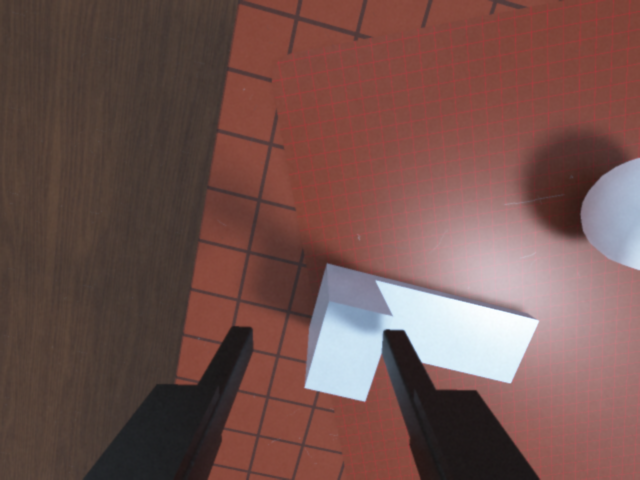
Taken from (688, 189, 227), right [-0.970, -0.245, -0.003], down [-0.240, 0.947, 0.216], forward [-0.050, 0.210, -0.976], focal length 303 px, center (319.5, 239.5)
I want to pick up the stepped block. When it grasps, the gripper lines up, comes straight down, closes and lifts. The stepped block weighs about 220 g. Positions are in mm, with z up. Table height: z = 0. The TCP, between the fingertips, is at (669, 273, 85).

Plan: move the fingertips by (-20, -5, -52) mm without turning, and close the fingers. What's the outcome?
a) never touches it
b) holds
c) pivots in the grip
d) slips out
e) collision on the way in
b

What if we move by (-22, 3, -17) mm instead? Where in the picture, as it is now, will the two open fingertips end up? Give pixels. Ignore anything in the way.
(295, 336) and (410, 338)

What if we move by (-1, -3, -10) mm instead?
(260, 325) and (381, 328)

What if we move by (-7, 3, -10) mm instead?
(268, 336) and (389, 339)

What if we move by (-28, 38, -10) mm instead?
(290, 397) and (405, 399)
